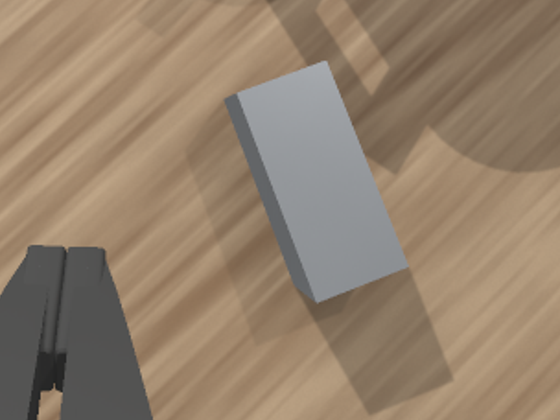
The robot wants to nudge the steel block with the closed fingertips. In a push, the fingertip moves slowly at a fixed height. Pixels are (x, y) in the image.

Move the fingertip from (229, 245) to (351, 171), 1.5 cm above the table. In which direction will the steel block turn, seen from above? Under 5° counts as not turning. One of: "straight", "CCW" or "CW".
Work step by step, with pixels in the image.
In the image, it goes mostly right.
The center of mass is at (309, 176).
The push's line passes below the center of mass.
Pushing right, below the center of mass, turns it counterclockwise.
Answer: CCW
